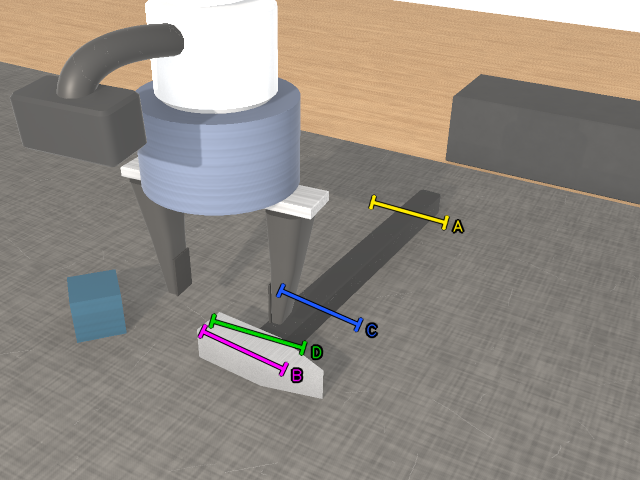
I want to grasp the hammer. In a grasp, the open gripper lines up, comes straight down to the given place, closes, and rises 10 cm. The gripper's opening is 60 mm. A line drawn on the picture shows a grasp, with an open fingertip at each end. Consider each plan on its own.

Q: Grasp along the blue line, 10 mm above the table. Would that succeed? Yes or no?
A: Yes

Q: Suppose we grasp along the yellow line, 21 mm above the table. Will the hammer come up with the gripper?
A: No.

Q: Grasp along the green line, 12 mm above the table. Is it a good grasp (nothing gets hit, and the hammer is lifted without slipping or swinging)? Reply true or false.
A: true
